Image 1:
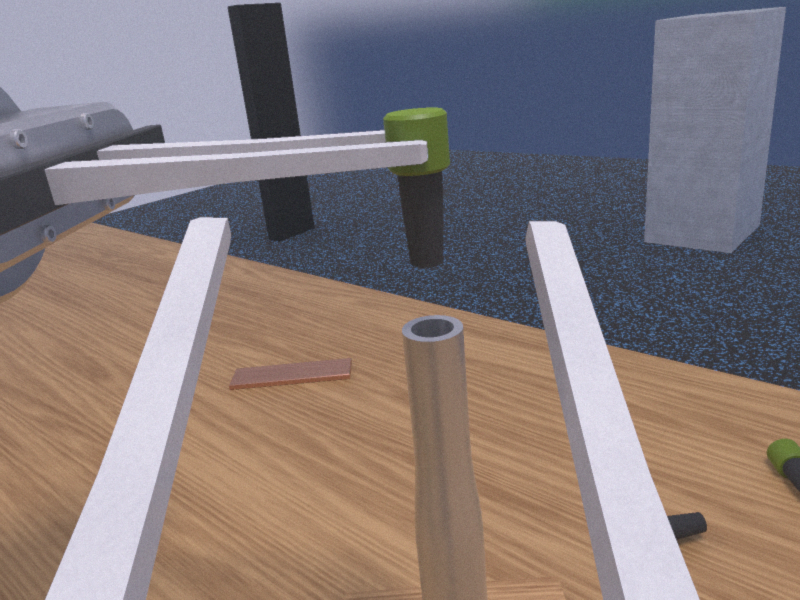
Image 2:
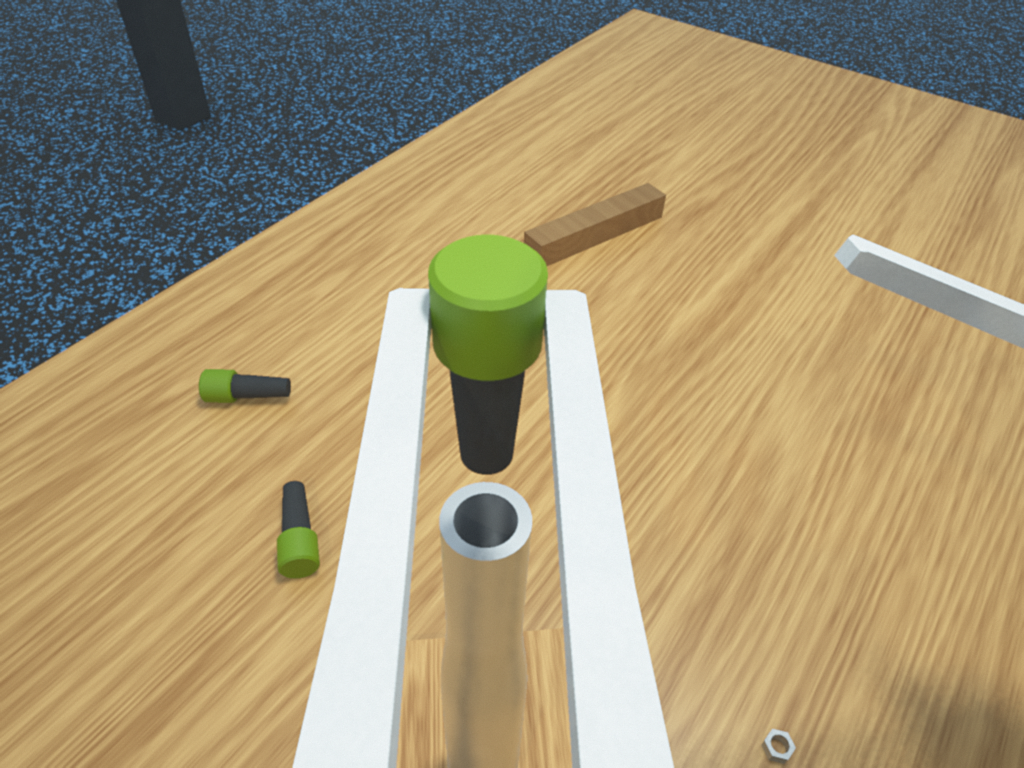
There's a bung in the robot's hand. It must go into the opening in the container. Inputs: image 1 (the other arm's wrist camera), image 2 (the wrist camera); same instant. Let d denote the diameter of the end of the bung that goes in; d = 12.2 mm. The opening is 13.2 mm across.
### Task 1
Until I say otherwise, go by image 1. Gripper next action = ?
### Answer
It's lined up and straight, so guide it straight in.
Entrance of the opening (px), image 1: (432, 327)
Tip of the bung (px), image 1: (427, 262)
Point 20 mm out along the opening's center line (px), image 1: (427, 265)
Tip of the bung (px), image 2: (486, 453)
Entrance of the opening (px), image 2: (485, 519)
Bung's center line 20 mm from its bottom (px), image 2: (487, 376)
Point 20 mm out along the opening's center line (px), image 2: (486, 458)
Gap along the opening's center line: 21.2 mm
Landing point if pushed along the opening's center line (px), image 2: (485, 519)
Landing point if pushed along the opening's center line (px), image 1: (432, 327)
